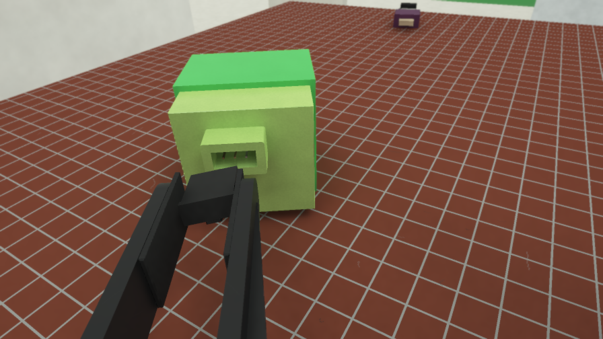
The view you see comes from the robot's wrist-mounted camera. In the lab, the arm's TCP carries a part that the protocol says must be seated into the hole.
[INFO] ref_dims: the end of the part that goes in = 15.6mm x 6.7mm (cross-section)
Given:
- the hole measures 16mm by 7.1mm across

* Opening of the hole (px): (234, 159)
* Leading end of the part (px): (216, 178)
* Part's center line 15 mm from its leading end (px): (211, 201)
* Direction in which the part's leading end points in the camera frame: [-0.10, -0.44, 0.89]
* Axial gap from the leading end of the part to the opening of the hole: 11.3 mm
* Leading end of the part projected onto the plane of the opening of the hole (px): (221, 160)
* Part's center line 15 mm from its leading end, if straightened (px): (209, 207)
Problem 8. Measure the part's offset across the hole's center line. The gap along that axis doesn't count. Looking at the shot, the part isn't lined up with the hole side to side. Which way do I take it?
Right
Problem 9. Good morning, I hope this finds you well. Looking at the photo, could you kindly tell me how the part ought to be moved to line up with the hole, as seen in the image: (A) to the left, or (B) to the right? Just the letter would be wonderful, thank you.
B
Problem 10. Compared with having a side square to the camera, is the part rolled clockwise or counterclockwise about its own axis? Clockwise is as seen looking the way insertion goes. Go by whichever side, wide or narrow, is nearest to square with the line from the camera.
Counterclockwise
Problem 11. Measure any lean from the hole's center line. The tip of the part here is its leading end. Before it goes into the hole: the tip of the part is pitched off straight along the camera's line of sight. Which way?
Away from the lens
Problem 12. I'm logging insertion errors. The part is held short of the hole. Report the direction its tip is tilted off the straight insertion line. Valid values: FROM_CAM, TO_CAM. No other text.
FROM_CAM
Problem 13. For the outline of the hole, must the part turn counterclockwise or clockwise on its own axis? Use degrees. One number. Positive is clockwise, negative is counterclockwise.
8
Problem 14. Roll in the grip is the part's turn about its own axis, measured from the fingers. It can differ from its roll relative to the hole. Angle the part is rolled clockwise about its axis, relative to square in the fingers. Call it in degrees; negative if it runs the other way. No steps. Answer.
-8
